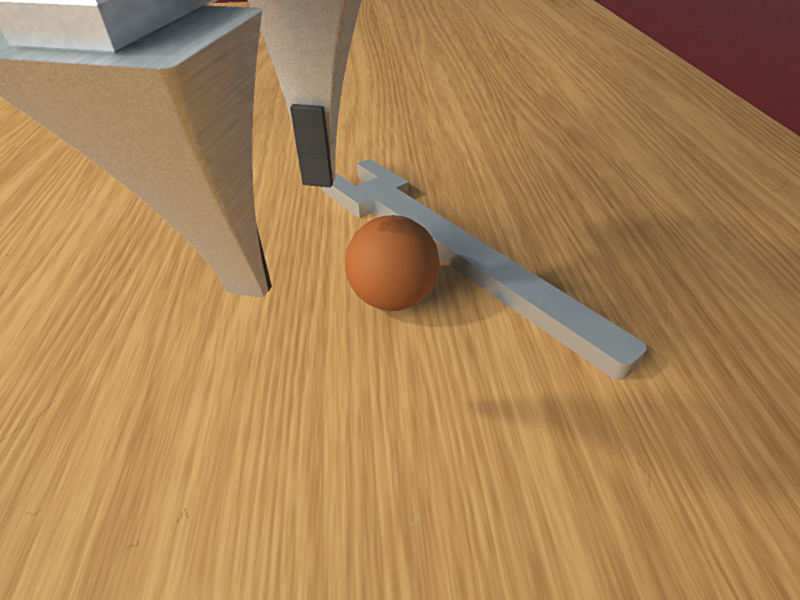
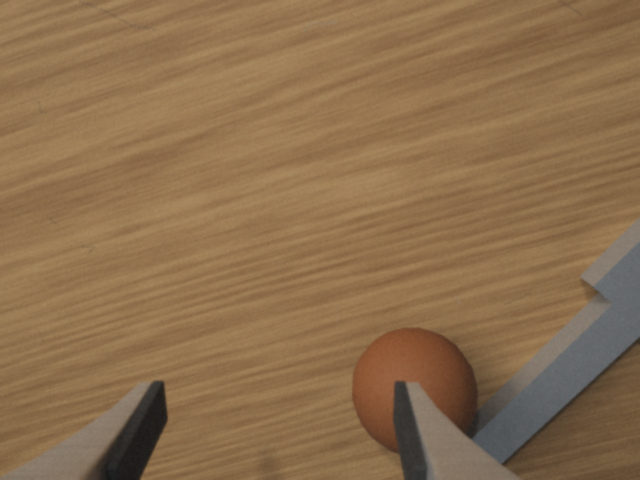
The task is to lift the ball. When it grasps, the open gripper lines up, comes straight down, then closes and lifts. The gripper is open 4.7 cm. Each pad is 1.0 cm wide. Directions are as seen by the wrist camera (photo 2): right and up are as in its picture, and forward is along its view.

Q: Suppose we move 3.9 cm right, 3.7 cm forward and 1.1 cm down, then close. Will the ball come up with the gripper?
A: Yes
